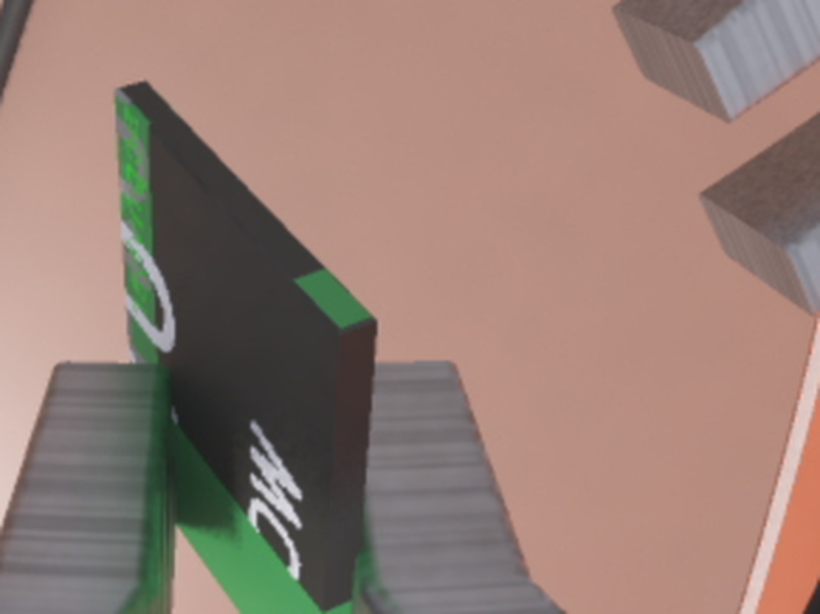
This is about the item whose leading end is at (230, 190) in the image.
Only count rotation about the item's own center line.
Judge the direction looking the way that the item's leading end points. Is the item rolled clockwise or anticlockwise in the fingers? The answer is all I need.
Clockwise

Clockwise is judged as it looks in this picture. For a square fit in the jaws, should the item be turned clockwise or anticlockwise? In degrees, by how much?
Clockwise, 29°
